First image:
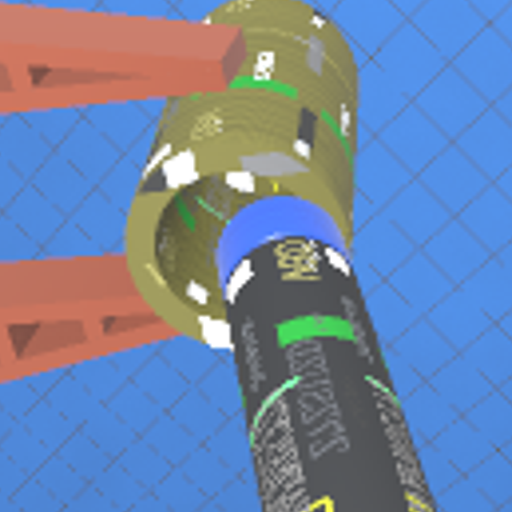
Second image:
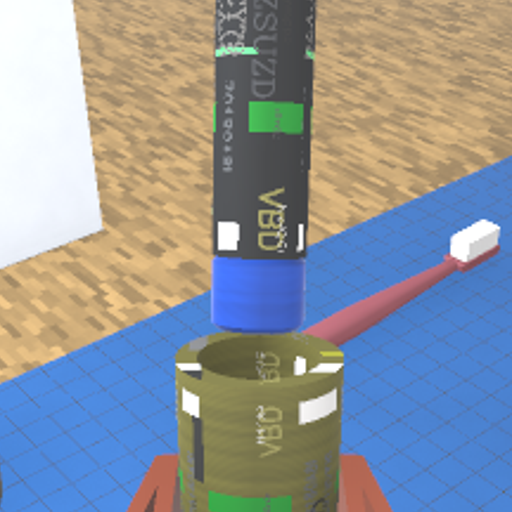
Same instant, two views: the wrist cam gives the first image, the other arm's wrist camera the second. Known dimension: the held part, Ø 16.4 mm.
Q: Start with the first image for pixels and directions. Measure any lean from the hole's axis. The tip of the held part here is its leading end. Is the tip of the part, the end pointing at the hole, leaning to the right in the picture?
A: No

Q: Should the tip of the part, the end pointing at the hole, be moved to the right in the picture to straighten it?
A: Yes

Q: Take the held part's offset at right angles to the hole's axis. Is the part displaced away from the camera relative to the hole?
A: No

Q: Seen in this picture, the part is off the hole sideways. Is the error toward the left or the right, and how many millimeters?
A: Toward the right, 5.3 mm

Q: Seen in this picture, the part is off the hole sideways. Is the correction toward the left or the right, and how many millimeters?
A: Toward the left, 5.3 mm

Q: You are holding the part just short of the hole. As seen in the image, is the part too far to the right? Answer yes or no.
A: Yes
